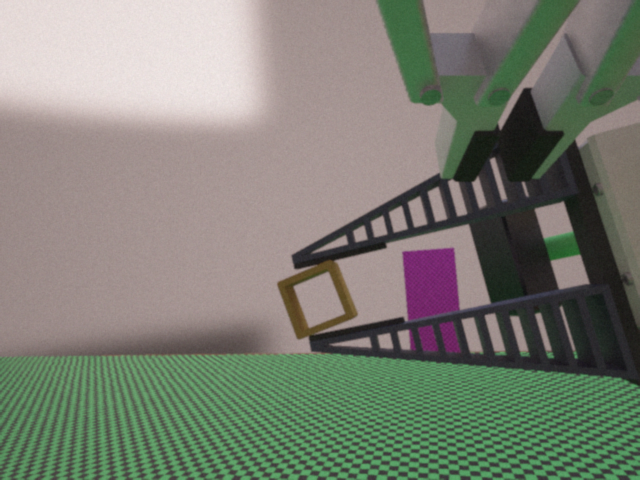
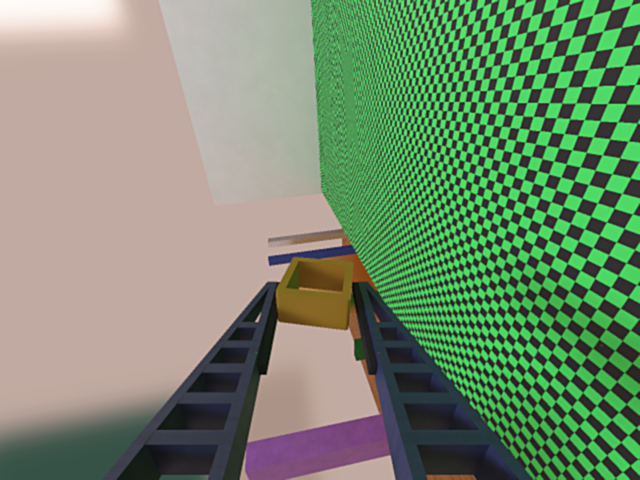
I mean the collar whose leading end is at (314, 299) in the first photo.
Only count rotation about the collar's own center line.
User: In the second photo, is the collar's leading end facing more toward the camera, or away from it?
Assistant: Away

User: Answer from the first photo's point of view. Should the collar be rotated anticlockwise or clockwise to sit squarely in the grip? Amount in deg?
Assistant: Clockwise, 9.4°

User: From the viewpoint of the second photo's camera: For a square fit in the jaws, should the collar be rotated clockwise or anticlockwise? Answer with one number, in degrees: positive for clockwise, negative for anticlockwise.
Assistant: -9.4
